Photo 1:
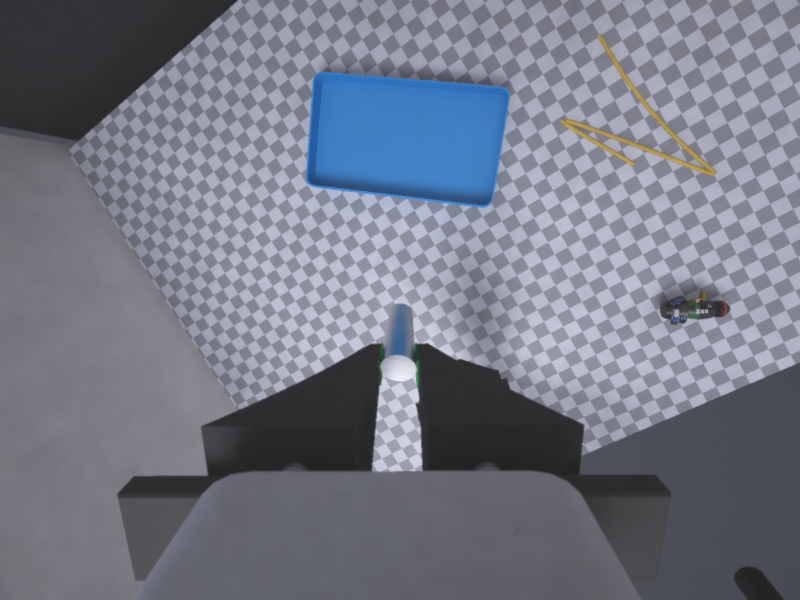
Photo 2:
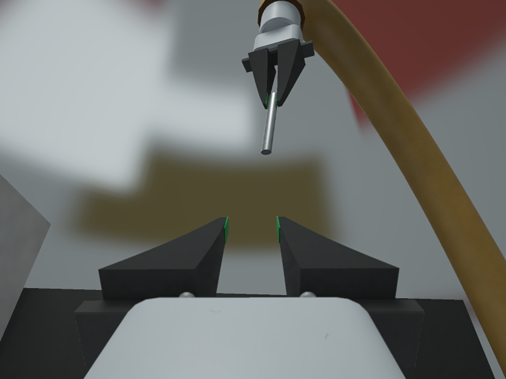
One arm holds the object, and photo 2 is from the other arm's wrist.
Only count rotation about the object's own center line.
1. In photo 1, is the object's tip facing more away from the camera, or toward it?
away
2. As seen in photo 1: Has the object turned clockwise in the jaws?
yes
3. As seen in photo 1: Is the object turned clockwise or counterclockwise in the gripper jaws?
clockwise
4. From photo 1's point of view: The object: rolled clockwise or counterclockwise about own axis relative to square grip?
clockwise
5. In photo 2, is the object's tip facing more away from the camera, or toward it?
toward
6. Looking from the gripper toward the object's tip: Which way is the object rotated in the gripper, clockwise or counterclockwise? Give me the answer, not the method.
clockwise
